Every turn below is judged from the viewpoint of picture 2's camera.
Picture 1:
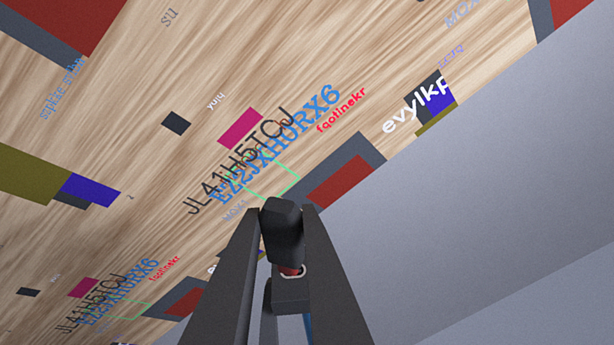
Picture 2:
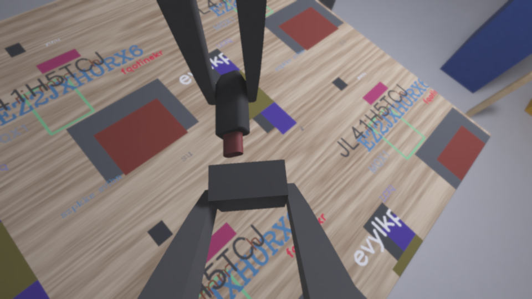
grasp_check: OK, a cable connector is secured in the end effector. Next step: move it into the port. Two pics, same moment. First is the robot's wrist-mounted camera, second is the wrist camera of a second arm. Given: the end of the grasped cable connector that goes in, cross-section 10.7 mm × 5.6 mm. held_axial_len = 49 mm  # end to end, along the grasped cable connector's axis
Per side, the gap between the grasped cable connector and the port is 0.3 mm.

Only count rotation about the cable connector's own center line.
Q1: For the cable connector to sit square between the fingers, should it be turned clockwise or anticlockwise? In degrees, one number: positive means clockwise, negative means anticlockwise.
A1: 21.7

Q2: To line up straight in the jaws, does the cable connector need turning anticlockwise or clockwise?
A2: clockwise
